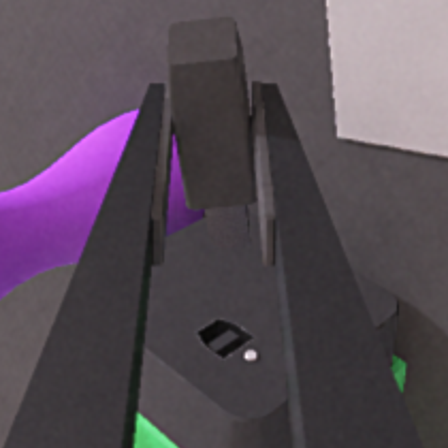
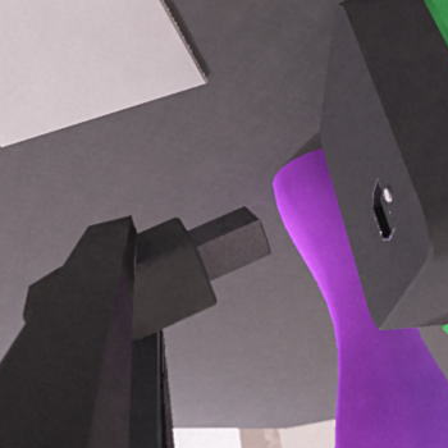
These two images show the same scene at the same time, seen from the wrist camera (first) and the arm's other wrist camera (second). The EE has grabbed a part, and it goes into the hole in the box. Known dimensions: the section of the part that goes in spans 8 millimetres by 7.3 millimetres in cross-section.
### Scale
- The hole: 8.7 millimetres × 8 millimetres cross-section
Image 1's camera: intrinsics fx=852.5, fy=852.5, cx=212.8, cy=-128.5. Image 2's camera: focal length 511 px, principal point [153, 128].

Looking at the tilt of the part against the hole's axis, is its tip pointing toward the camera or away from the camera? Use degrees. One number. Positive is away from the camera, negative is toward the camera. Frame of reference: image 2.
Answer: 8

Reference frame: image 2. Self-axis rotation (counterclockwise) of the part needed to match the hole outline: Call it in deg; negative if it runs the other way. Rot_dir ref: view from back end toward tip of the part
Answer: -43
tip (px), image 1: [229, 231]
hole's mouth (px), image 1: [223, 336]
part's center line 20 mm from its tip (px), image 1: [217, 144]
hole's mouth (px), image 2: [381, 213]
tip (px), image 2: [259, 230]
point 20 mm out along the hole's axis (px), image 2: [264, 227]
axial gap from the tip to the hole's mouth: 20.9 mm
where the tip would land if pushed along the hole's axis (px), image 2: [381, 215]
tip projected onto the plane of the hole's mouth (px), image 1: [219, 334]
